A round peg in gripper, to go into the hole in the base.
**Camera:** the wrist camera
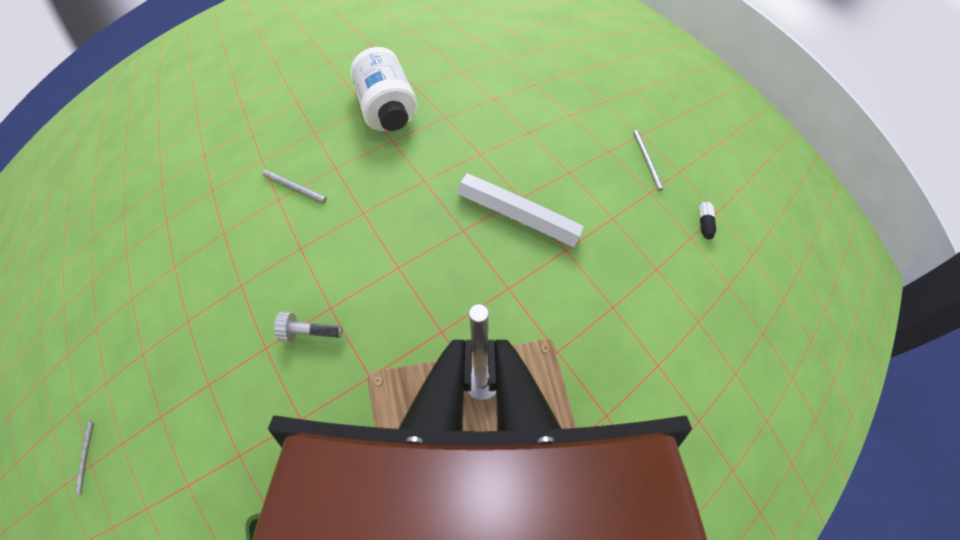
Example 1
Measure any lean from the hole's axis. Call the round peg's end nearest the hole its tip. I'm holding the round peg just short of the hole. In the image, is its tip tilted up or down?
Down

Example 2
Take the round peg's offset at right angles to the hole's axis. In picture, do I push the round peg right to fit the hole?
Yes

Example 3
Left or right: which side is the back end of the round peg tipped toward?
Left

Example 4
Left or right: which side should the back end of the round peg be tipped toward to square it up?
Right

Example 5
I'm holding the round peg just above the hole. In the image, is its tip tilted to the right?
Yes
